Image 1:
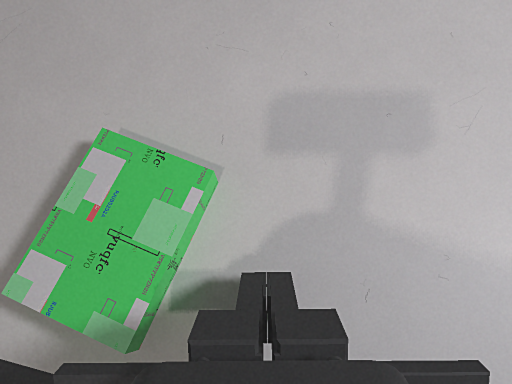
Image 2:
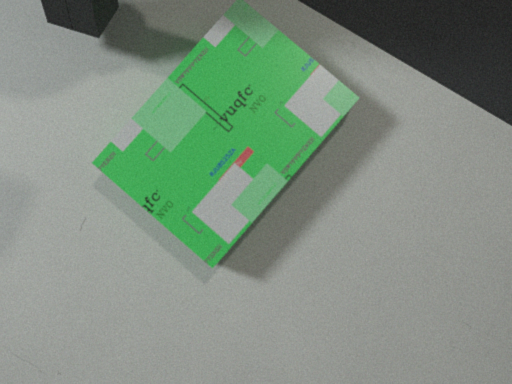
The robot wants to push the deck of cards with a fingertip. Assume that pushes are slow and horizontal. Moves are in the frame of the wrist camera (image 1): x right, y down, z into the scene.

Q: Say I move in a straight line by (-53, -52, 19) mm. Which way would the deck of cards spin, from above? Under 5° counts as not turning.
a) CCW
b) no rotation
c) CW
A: a
